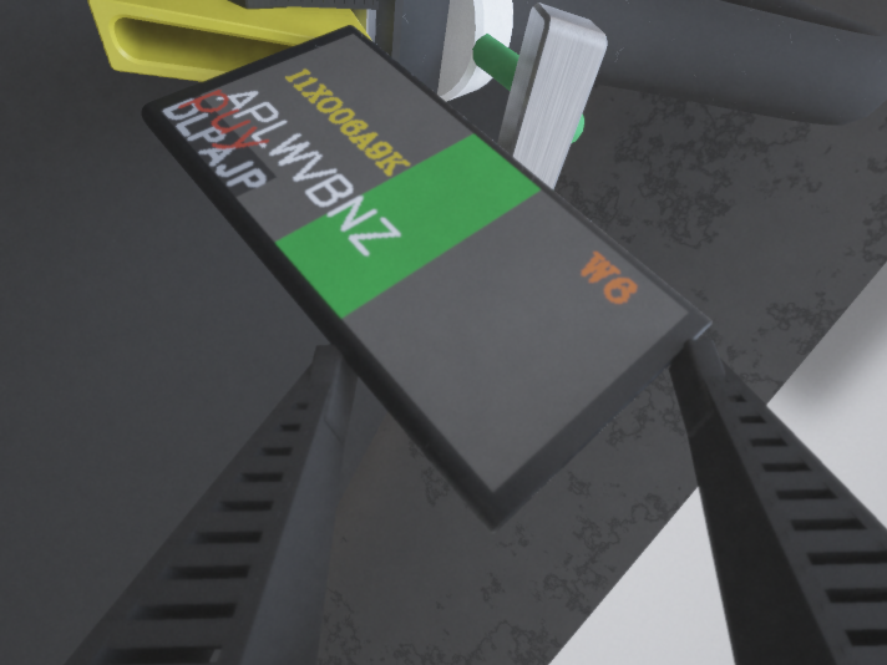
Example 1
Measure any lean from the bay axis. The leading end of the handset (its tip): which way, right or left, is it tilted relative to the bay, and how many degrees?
Left, 21°

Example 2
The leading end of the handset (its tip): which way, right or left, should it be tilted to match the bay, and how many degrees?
Right, 21°

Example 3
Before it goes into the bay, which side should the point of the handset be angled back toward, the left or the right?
It should be angled back toward the right.

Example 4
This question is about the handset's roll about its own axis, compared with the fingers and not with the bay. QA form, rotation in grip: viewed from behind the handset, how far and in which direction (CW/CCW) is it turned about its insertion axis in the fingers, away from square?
5° CW

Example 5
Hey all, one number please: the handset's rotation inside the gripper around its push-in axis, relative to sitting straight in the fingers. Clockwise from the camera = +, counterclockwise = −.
5°

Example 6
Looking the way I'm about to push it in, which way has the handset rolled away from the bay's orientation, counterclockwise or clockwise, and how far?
Counterclockwise, 19°.

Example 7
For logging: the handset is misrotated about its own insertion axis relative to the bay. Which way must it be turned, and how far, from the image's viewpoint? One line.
clockwise 19 degrees

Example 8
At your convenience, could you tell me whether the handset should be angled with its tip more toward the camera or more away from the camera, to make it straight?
Away

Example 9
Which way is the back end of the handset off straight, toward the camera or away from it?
Away from the camera, by 8°.

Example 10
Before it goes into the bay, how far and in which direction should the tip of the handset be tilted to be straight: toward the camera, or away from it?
8° away from the camera
